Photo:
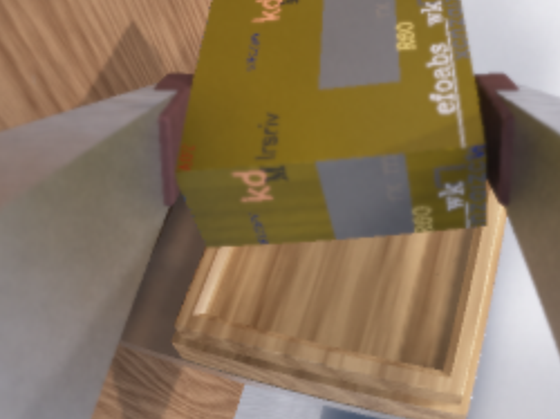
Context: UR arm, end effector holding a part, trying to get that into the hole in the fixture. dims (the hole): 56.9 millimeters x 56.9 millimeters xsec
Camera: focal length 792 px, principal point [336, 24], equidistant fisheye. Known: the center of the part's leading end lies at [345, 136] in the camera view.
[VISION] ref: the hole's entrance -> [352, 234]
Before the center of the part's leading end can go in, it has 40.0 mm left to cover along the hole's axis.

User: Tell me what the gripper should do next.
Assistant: Swing the part's tail end 5° right and 9° to the near side, pivoting on its leading end. Roll it 15° clockwise, as seen from its tail end. Then push it straight in.
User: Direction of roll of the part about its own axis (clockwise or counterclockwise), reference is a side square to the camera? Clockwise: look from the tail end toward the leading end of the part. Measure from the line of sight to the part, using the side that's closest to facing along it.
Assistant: Clockwise
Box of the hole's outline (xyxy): [203, 121, 487, 368]
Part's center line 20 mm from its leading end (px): [330, 62]
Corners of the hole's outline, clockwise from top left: [277, 121], [487, 160], [443, 368], [203, 310]
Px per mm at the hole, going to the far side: 3.6
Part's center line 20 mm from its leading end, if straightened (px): [340, 73]
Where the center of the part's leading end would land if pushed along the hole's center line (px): [354, 230]
